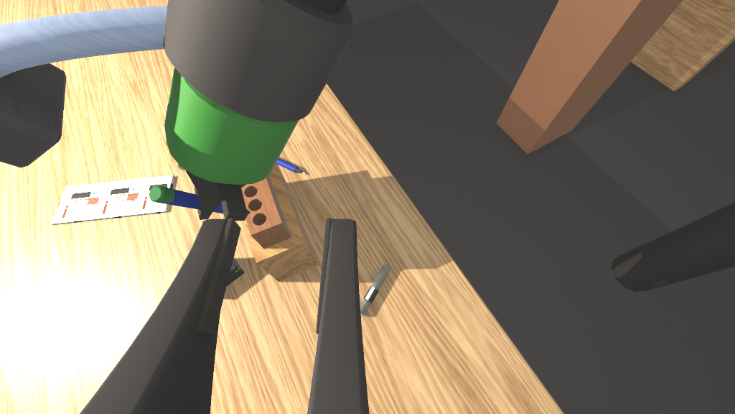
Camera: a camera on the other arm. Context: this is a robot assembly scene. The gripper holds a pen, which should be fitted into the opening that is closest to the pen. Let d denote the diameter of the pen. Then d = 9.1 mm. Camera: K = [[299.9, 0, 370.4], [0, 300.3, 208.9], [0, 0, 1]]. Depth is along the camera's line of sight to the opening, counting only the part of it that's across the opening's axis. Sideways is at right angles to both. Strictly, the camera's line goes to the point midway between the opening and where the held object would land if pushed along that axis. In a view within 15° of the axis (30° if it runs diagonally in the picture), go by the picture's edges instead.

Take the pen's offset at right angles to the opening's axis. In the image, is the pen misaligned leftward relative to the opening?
Yes
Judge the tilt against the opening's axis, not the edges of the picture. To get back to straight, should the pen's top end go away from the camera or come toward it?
Away
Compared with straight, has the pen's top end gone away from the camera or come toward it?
Toward
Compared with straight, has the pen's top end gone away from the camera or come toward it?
Toward
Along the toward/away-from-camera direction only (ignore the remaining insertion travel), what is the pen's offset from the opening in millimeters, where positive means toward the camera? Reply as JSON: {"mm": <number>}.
{"mm": 2.7}
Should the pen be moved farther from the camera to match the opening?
Yes
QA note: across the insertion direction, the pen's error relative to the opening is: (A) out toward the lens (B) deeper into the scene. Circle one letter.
A
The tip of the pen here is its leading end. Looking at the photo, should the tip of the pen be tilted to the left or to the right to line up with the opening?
To the left.
